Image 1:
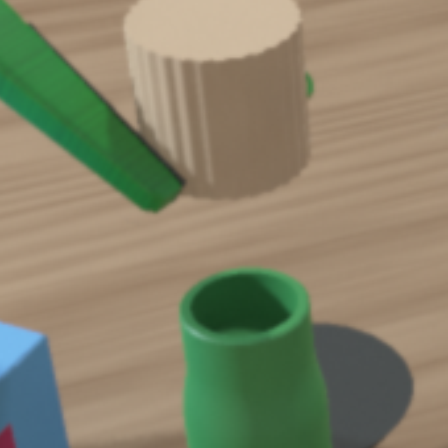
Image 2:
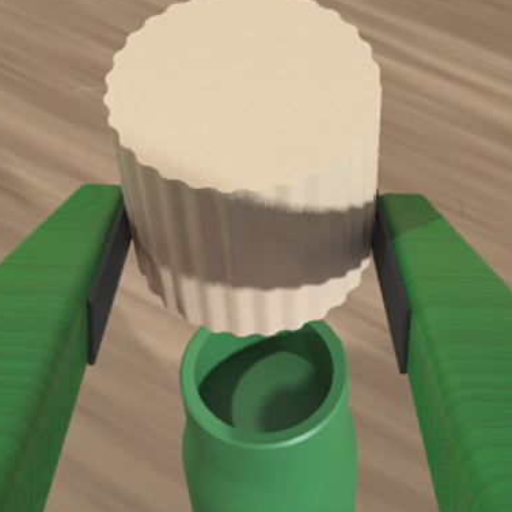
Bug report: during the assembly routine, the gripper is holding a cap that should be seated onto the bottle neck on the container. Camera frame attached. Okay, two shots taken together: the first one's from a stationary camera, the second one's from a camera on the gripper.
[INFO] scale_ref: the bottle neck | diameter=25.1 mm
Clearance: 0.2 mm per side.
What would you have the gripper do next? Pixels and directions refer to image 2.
It's lined up and straight, so guide it straight on.
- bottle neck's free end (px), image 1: (244, 303)
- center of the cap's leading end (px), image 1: (228, 155)
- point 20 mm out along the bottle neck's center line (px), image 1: (234, 217)
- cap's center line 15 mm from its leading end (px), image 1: (220, 83)
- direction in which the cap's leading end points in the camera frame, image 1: [-0.04, 0.79, 0.61]
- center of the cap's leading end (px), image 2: (254, 234)
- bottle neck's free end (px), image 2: (263, 370)
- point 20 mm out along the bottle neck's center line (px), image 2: (258, 295)
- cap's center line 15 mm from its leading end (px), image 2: (248, 158)
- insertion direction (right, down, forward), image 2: [0.03, 0.61, 0.80]
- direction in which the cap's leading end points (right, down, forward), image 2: [0.03, 0.61, 0.79]
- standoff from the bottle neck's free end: 33.8 mm
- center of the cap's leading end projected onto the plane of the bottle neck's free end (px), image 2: (263, 369)
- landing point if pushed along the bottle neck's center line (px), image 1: (244, 303)
